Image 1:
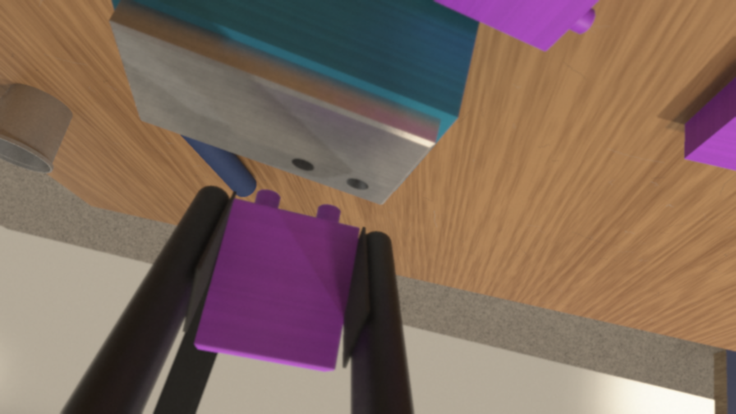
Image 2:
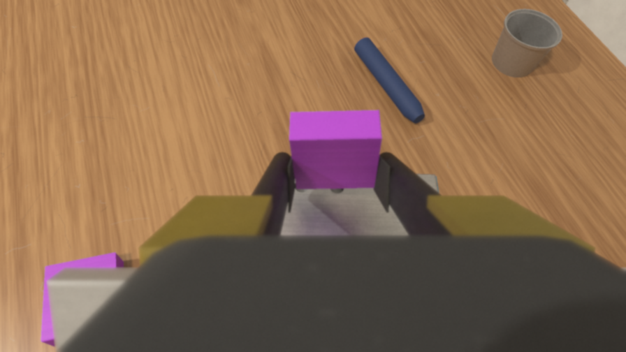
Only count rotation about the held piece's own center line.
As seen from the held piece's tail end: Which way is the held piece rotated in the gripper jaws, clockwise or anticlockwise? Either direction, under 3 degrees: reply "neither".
neither
